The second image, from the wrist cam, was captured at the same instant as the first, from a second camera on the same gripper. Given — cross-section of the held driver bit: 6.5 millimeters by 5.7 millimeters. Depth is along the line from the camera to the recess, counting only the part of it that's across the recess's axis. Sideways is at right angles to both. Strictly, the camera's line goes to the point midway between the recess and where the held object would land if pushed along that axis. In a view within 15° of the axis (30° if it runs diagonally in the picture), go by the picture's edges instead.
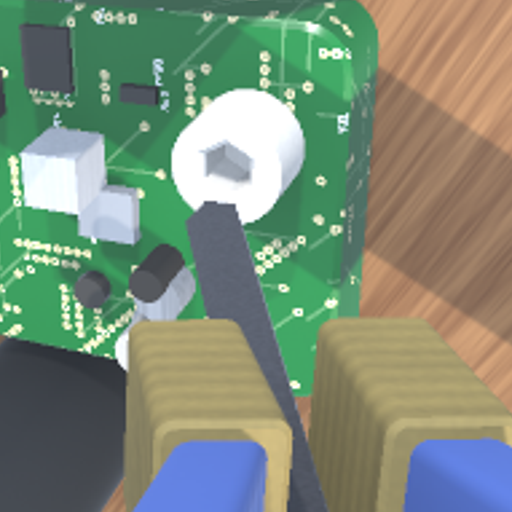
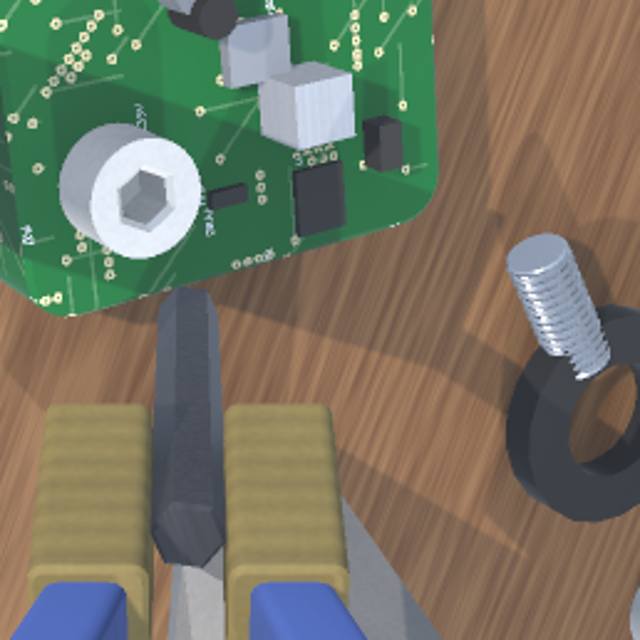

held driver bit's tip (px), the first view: (213, 223)
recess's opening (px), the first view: (225, 171)
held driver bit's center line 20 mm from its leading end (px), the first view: (240, 323)
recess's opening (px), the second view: (146, 198)
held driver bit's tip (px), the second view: (188, 310)
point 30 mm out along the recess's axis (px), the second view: (278, 265)
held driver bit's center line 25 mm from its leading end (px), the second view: (188, 401)
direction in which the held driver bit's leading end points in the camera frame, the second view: [0.00, -0.33, 0.94]
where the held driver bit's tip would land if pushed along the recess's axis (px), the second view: (94, 254)
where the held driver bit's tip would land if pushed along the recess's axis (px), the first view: (284, 139)

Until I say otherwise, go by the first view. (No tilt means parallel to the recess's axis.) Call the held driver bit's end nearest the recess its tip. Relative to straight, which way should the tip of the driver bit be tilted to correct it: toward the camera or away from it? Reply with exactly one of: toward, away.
toward

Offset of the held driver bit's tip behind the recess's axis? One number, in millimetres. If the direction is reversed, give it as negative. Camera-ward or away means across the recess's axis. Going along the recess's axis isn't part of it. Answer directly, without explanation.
-9

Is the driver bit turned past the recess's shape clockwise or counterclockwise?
counterclockwise

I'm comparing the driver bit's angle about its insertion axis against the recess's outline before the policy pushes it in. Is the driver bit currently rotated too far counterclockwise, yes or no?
Yes.

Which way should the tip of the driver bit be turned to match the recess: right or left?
Right

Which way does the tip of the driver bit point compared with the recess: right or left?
Left

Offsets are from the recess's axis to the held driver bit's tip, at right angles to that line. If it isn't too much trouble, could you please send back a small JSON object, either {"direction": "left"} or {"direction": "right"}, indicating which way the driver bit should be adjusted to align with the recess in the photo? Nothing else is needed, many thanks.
{"direction": "left"}

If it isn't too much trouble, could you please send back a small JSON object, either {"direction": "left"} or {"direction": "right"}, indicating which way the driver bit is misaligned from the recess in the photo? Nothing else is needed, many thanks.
{"direction": "right"}

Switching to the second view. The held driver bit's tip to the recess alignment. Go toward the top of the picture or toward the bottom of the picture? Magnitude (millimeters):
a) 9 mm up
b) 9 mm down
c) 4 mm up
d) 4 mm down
a
